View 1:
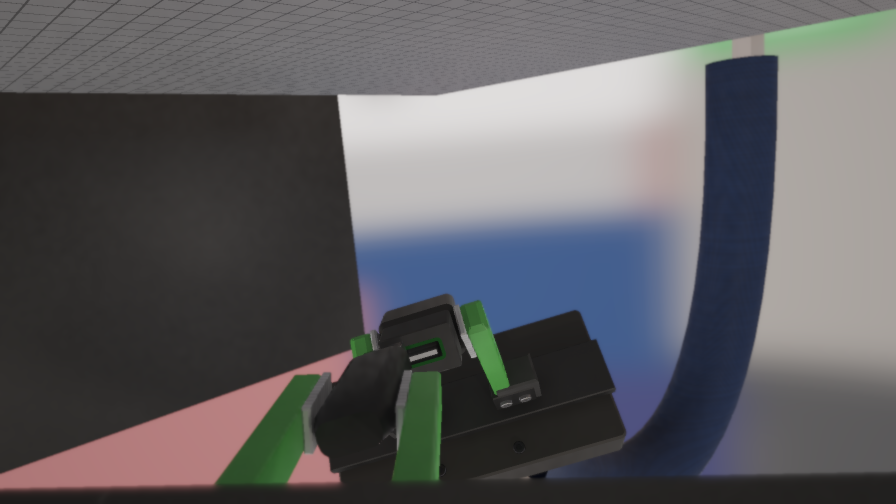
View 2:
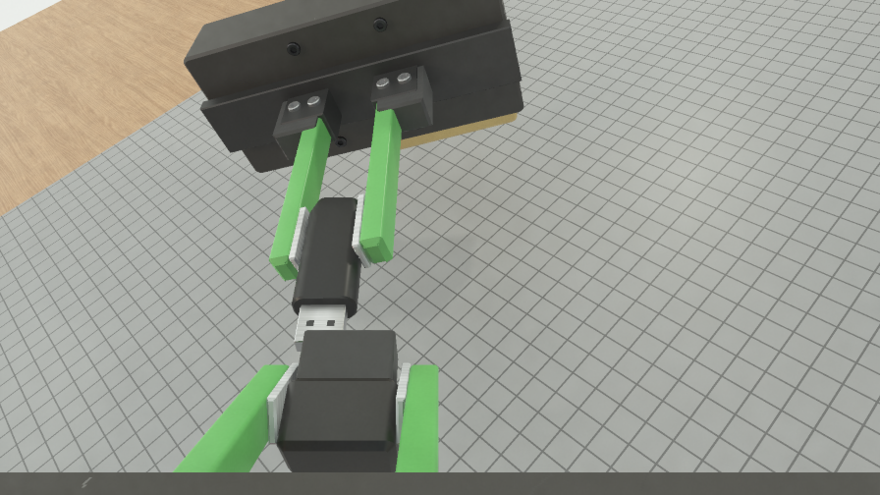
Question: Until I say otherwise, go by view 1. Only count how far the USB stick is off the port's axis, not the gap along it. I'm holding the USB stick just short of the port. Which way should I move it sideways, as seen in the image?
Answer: Right.
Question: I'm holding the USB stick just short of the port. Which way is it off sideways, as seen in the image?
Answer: Left.
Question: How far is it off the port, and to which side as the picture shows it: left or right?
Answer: 9.6 mm to the left
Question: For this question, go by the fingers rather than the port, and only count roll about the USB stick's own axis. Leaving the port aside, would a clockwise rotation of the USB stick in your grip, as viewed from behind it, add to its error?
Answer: No
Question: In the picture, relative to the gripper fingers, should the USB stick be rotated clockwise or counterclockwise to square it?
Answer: It should be rotated clockwise.
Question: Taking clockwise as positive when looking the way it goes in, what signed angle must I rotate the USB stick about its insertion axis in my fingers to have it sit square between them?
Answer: 17°
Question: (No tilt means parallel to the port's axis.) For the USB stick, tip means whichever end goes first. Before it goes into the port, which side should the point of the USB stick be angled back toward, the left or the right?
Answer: It should be angled back toward the left.
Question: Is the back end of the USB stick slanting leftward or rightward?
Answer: It slants leftward.
